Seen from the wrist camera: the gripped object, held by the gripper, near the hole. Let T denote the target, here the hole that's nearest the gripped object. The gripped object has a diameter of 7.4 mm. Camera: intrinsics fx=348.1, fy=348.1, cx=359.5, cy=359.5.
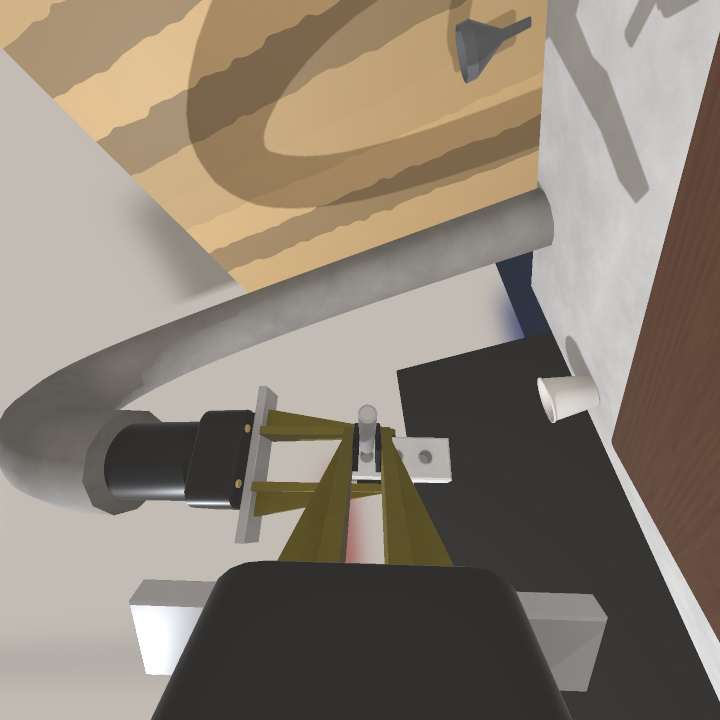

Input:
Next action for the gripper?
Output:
It's lined up and straight, so push it straight in.
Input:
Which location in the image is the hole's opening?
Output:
(366, 455)
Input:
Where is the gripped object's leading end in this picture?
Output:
(367, 446)
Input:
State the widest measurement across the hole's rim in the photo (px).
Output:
13 px
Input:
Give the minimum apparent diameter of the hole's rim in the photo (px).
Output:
13 px
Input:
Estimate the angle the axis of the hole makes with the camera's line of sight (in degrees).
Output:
10 deg
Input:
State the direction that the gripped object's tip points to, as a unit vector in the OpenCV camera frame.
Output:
[0.01, 0.42, 0.91]
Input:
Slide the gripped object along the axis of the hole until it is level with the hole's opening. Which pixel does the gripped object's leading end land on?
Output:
(366, 455)
